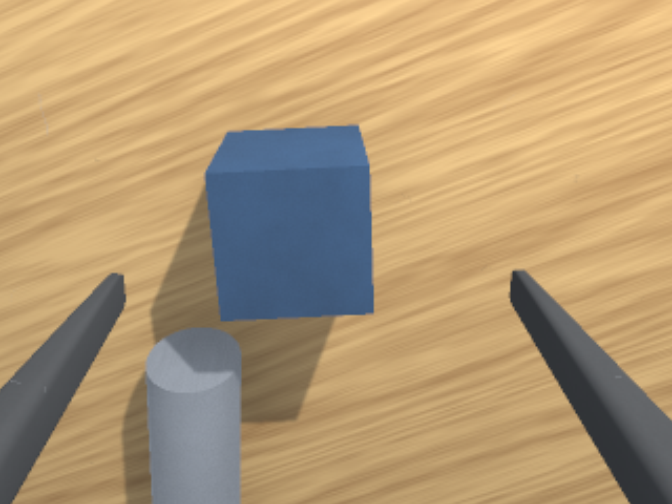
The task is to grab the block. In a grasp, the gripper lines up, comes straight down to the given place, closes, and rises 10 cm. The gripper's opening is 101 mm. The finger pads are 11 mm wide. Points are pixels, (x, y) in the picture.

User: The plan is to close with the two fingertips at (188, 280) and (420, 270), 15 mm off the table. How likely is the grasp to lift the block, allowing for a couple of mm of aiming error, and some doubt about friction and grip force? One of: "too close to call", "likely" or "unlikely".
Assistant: too close to call
